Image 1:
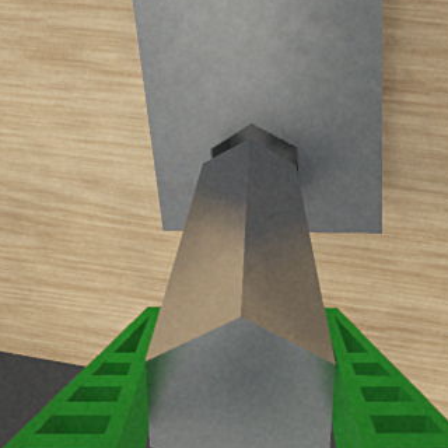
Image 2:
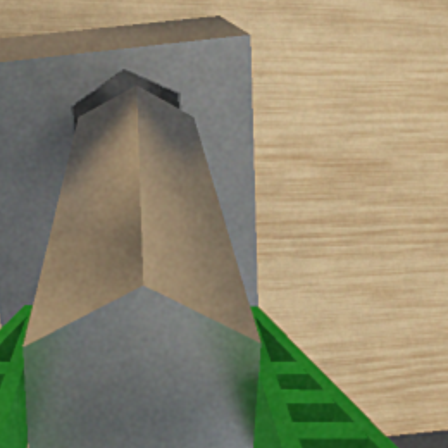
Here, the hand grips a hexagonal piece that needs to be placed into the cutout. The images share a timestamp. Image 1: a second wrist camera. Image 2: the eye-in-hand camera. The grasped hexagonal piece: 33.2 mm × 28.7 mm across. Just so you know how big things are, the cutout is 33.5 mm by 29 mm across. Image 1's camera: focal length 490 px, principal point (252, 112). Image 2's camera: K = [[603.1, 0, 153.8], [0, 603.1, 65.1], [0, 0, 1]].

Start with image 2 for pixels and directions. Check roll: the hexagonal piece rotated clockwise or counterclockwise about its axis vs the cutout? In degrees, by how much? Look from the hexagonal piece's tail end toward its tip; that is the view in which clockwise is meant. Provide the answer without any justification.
clockwise, 5°
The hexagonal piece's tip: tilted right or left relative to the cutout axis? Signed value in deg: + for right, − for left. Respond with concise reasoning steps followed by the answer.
Tip at (136, 148)
50 mm back along its center line: (139, 262)
If it were straight, that would be at (178, 258)
The difference has a component of 38.4 px left
At about 5.81 px/mm, that's 38.4 / 5.81 = 6.6 mm
Its tail end leans asin(6.6 / 50) = 8° that way, so its tip points right
So: 8
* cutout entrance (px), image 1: (255, 172)
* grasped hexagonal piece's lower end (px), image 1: (249, 189)
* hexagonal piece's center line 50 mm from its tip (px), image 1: (244, 287)
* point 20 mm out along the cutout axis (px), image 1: (245, 198)
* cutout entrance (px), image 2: (128, 129)
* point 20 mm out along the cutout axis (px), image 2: (140, 158)
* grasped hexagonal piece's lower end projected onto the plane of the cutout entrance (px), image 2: (128, 129)
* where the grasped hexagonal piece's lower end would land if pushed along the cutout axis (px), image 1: (255, 172)
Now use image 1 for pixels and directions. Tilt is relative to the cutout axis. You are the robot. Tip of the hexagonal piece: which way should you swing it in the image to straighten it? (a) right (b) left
a
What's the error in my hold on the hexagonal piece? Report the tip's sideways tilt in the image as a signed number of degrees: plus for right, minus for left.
-7°
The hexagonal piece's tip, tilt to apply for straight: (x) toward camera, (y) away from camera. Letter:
x
